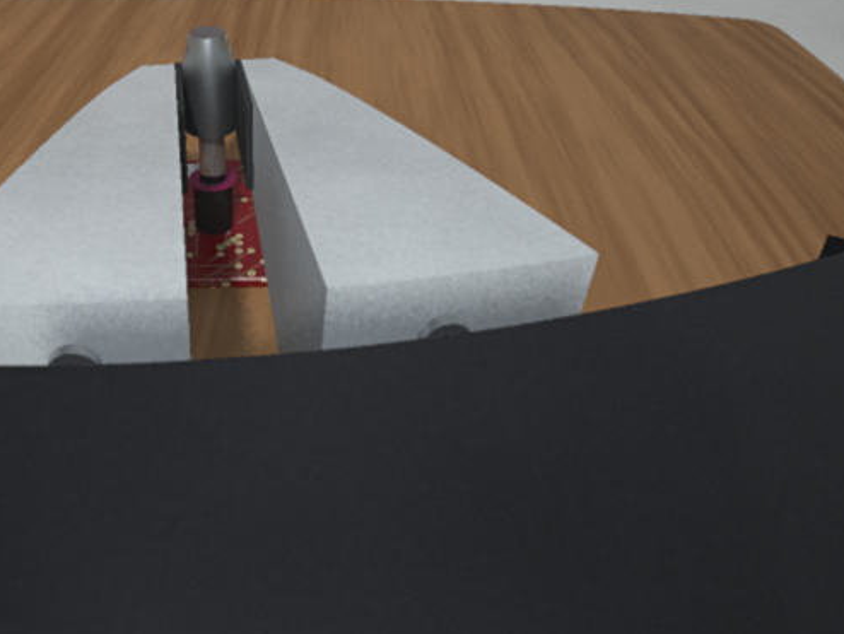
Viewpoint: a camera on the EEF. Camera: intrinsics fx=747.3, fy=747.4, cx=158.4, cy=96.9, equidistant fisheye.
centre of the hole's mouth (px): (212, 178)
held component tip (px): (212, 172)
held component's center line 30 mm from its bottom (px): (207, 37)
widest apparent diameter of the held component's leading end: 18 px
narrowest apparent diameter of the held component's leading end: 9 px
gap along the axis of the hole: 3.4 mm
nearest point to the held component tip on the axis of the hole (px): (212, 164)
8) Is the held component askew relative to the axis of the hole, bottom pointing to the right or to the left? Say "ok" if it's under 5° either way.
ok
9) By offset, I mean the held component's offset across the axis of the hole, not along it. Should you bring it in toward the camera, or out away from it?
Out away from it
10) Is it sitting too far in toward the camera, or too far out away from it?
Too far in toward the camera
